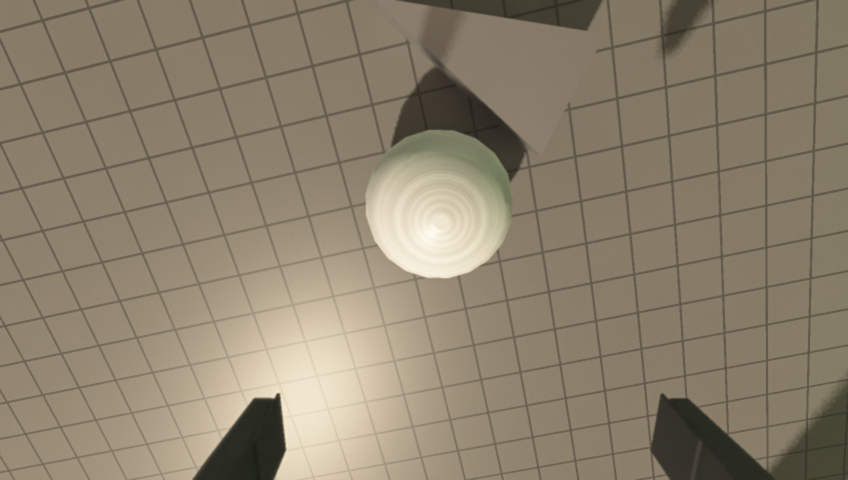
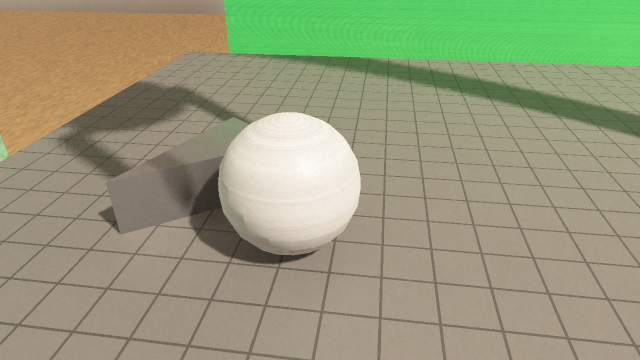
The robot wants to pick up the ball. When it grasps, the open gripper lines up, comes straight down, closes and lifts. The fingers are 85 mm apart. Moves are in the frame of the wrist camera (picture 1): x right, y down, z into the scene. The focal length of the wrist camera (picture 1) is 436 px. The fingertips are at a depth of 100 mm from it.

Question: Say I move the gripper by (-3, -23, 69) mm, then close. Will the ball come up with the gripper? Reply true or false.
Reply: false
